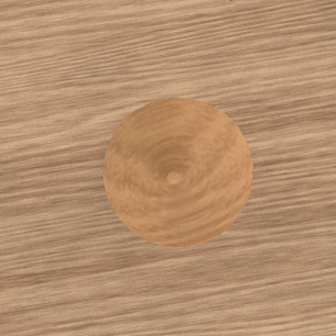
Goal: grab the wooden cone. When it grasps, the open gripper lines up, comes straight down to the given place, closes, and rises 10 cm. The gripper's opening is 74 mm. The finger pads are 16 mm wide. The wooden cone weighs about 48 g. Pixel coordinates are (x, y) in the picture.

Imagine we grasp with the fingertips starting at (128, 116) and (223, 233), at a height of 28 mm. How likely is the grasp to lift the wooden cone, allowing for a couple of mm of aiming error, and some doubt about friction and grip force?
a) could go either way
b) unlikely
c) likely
b
